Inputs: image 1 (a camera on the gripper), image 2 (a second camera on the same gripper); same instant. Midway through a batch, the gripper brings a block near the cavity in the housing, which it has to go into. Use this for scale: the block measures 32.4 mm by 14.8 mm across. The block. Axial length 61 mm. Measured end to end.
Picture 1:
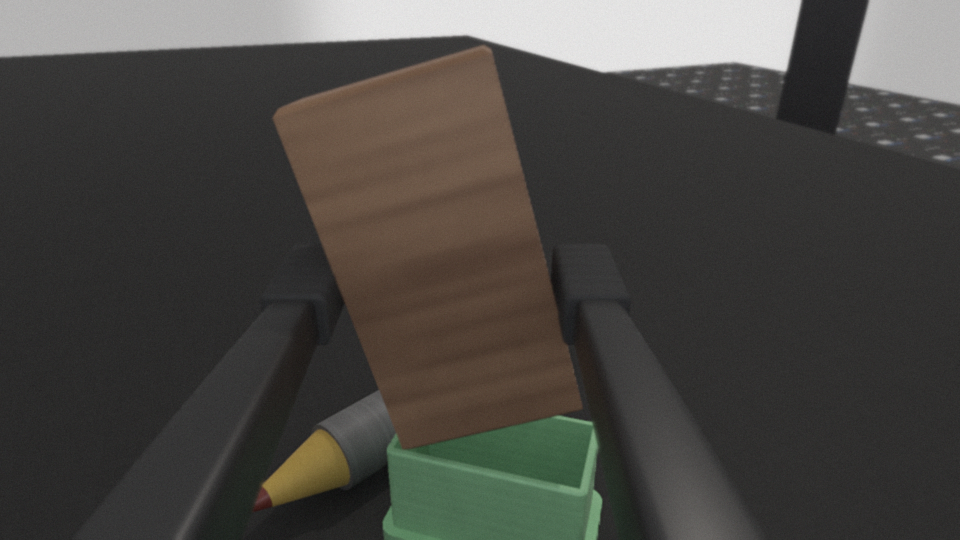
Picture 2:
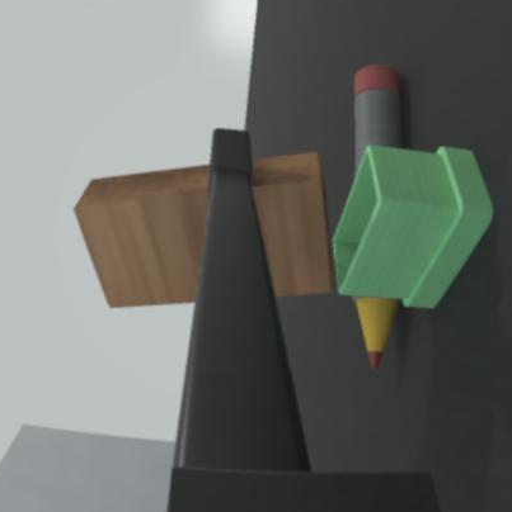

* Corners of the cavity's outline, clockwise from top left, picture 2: (367, 149), (377, 200), (339, 289), (334, 240)
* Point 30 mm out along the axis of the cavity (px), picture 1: (498, 297)
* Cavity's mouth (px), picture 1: (495, 436)
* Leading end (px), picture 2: (328, 222)
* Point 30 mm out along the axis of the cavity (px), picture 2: (234, 212)
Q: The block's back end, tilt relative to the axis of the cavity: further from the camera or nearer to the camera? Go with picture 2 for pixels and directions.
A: Further
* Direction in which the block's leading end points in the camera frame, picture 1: [0.27, 0.90, 0.35]
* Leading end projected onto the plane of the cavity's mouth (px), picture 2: (352, 225)
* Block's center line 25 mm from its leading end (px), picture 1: (454, 289)
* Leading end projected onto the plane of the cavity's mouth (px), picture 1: (492, 435)
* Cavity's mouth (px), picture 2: (353, 223)
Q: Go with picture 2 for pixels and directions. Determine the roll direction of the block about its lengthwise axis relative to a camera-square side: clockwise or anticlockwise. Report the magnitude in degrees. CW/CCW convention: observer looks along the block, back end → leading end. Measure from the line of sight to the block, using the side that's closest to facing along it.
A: 32° clockwise
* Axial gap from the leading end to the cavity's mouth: 6.2 mm
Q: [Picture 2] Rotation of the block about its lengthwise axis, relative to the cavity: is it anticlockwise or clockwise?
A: Anticlockwise
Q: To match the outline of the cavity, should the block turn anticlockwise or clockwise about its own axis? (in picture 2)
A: Clockwise
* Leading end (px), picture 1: (492, 409)
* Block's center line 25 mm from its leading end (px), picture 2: (230, 232)
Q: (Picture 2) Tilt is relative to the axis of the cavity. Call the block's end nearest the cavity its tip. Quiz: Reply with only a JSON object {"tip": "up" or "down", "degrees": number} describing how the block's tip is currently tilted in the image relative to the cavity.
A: {"tip": "up", "degrees": 11}
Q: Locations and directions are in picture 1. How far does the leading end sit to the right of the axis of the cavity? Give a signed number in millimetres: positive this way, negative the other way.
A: -0.7
